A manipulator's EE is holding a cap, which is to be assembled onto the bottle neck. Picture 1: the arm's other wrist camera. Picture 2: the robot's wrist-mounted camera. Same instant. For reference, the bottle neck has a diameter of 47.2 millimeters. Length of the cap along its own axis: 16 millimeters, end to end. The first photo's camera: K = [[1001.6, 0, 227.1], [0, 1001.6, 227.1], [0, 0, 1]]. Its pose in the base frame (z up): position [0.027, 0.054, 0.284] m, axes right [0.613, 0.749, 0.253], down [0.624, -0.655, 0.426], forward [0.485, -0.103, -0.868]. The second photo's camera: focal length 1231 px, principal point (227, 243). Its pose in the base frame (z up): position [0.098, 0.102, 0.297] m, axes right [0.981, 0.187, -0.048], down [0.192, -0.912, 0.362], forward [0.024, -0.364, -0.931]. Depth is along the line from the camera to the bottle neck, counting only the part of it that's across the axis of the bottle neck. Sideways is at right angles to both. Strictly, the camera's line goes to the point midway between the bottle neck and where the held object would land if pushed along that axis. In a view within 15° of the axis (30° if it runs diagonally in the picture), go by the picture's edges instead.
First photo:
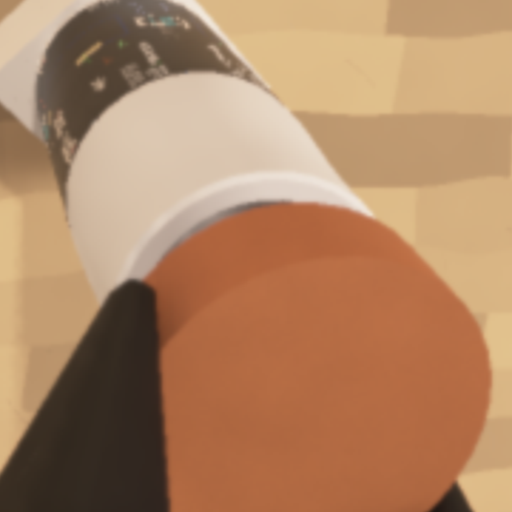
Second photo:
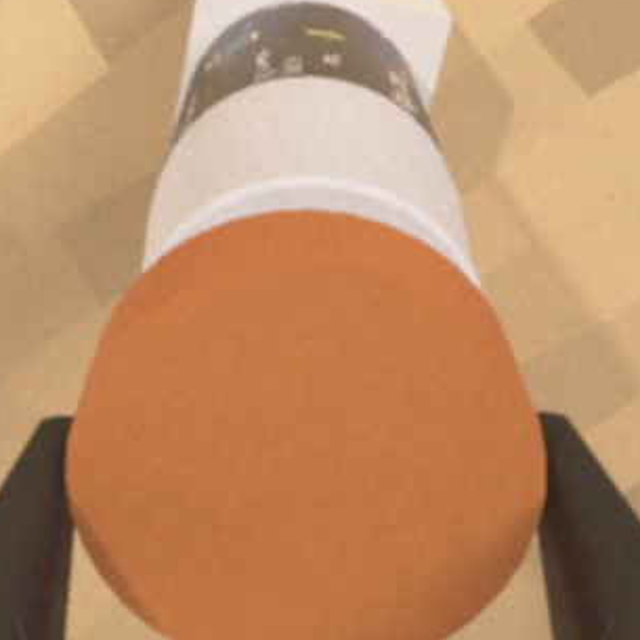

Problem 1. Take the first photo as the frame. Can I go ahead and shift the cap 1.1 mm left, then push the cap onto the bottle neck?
Not yet. That move goes the wrong way. Move the cap 1.1 mm right. Then slide it straight on.
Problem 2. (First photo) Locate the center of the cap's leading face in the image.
(277, 360)
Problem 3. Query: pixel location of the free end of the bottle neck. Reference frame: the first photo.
(258, 311)
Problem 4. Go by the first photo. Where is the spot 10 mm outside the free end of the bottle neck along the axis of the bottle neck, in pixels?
(277, 344)
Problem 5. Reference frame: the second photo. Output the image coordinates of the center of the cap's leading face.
(302, 409)
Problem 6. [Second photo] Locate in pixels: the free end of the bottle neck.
(307, 351)
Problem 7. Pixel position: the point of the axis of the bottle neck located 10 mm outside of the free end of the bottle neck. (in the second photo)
(308, 387)
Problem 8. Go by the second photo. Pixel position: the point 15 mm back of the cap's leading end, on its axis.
(303, 477)
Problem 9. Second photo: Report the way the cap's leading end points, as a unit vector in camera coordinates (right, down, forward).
[0.05, -0.36, 0.93]
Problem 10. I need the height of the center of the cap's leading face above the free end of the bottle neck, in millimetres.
14.0 mm
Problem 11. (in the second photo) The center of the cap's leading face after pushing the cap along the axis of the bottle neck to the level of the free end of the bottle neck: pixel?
(301, 356)
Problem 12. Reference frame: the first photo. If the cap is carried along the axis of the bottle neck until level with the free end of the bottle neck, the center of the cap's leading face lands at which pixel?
(251, 312)
